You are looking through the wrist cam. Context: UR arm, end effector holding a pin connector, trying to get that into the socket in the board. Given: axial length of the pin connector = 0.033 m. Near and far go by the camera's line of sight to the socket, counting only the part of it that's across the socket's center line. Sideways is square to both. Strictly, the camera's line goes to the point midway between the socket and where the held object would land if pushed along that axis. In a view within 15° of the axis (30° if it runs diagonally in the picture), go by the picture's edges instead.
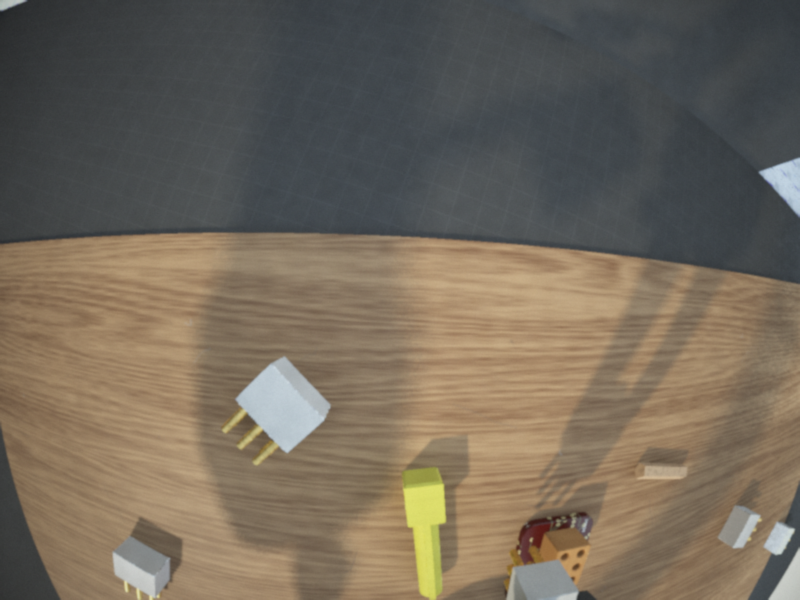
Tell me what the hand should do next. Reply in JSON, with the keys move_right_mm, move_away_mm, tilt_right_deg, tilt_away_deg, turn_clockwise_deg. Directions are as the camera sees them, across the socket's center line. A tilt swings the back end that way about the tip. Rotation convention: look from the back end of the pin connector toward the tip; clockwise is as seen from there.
{"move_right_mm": 15.9, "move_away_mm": 22.8, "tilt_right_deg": 2, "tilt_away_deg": 3, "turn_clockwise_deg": 3}
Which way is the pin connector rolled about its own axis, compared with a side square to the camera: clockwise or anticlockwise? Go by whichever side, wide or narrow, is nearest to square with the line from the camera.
Clockwise
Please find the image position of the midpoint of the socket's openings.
(568, 569)
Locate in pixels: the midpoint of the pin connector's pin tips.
(520, 565)
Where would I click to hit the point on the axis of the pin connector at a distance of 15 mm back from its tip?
(531, 589)
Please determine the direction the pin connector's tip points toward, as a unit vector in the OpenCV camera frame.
[0.00, 0.03, 1.00]
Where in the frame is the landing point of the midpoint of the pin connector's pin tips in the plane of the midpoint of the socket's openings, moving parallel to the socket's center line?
(518, 562)
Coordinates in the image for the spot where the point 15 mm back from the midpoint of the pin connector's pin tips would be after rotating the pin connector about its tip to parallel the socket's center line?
(533, 589)
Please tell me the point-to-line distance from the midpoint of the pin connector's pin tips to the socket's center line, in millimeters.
27.8
